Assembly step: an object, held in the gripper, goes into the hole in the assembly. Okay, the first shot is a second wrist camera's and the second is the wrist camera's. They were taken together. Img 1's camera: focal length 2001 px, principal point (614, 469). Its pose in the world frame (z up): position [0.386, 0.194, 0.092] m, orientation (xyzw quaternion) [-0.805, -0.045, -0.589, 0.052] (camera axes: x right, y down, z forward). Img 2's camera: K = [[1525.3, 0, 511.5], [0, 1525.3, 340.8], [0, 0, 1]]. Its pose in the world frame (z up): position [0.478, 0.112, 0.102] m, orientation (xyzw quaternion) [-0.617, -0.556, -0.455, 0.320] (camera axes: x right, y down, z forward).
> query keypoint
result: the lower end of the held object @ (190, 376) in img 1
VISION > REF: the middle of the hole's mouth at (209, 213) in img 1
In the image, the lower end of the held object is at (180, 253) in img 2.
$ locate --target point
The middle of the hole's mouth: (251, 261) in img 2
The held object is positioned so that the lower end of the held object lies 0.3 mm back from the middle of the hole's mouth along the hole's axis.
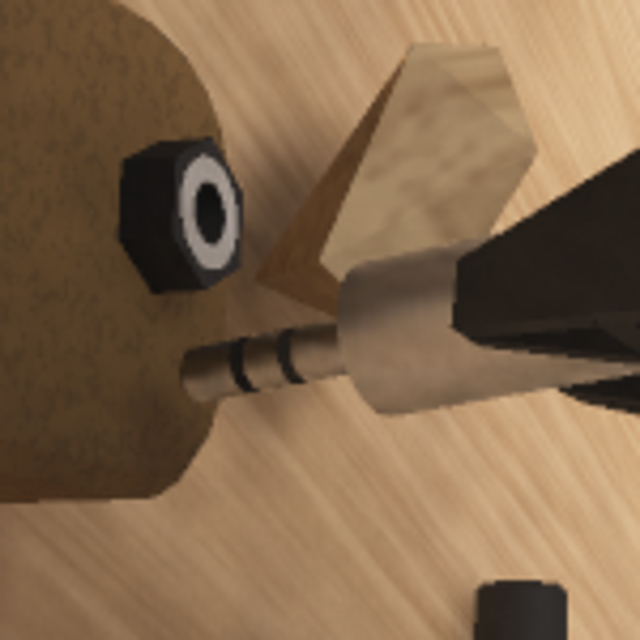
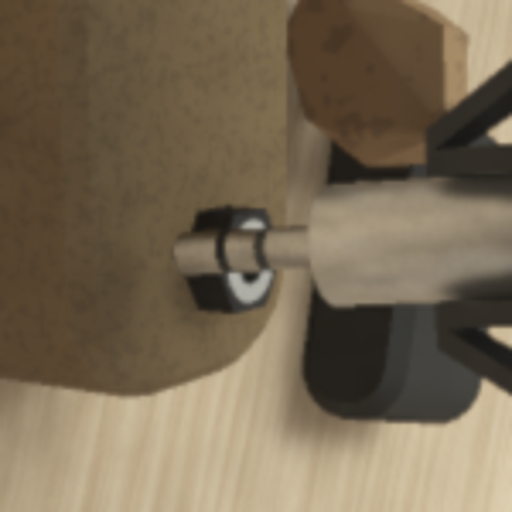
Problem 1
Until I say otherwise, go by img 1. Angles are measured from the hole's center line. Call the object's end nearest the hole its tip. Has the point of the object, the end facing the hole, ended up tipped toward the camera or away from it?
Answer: Away from it
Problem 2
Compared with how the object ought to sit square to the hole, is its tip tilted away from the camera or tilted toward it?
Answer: Away from the camera
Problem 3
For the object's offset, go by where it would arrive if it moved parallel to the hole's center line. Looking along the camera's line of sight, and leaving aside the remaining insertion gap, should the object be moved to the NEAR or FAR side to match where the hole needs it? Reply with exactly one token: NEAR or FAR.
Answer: FAR
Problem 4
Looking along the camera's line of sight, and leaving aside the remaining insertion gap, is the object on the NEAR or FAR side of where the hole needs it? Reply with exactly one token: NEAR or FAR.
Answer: NEAR
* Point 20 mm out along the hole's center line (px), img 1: (495, 191)
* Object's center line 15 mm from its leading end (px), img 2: (345, 244)
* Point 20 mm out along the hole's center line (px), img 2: (452, 282)
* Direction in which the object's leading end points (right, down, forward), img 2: [-0.95, 0.03, 0.31]
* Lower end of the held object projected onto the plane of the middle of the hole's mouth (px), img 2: (176, 253)
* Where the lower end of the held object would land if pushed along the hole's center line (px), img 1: (186, 376)
